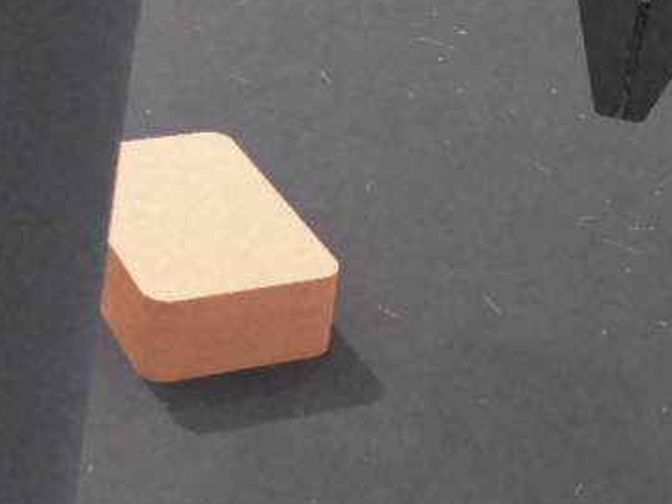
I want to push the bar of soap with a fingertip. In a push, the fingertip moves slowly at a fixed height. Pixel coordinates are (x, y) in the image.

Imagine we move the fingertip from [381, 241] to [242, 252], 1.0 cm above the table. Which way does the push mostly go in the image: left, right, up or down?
left

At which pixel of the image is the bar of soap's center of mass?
[187, 247]

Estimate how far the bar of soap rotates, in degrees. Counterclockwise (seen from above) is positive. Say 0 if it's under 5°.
0
